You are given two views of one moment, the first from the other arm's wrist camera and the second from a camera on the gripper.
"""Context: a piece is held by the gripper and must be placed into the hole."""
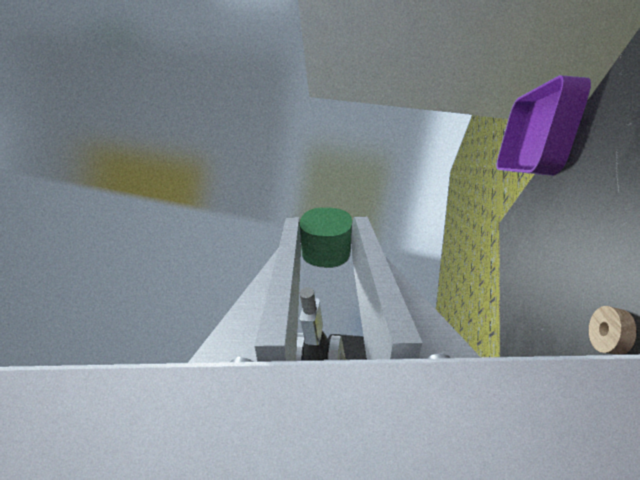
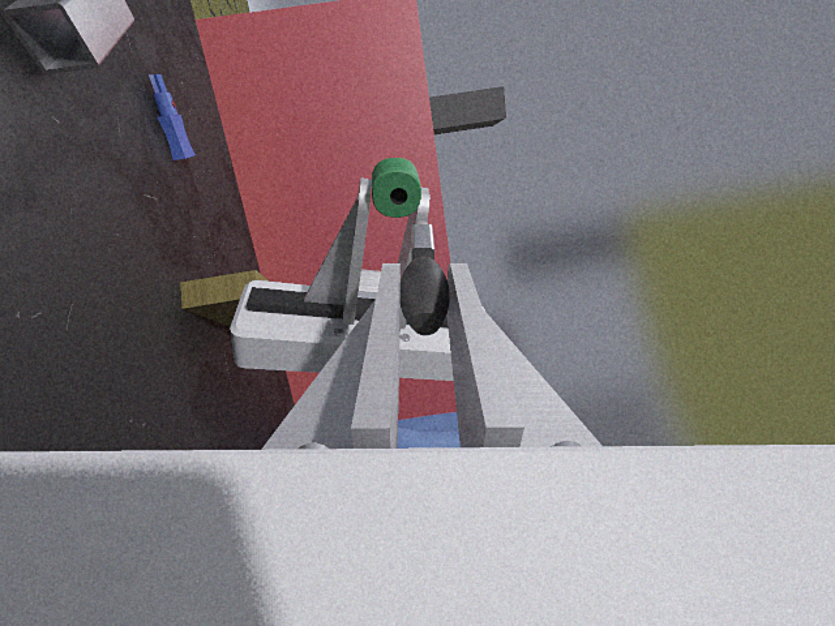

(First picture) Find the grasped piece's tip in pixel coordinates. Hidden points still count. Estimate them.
x=306, y=292

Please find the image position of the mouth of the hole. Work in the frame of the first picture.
x=324, y=253

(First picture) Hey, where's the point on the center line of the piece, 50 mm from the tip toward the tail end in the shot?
x=318, y=355

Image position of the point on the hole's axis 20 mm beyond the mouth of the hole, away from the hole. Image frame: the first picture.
x=324, y=287

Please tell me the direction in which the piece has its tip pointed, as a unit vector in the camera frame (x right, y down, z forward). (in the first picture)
[-0.10, -0.78, -0.62]

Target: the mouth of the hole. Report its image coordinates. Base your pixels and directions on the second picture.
x=398, y=196

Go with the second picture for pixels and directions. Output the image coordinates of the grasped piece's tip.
x=420, y=228

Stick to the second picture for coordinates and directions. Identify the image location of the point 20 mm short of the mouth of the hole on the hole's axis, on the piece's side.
x=401, y=217

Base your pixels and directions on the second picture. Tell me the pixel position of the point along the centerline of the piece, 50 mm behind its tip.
x=424, y=301

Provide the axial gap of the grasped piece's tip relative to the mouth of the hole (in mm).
19 mm

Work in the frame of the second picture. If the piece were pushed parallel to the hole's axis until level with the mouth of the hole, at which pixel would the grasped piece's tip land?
x=416, y=207

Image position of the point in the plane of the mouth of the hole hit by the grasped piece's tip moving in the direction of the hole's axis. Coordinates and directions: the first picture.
x=304, y=259

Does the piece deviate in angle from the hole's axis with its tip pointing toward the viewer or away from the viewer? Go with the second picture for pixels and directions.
Away

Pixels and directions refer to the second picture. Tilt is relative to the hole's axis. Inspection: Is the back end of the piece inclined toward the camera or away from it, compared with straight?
The back end is inclined 3° toward the camera.

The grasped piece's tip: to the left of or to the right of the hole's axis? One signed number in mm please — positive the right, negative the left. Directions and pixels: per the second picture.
6

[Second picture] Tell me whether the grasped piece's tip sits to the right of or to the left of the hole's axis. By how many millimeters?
Right, 6 mm

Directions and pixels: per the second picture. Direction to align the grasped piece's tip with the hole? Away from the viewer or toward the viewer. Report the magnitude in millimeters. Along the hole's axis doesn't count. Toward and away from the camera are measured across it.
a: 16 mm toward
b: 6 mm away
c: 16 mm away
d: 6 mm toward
d

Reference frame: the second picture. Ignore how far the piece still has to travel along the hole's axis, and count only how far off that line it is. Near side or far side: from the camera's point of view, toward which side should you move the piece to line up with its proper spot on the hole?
Near side
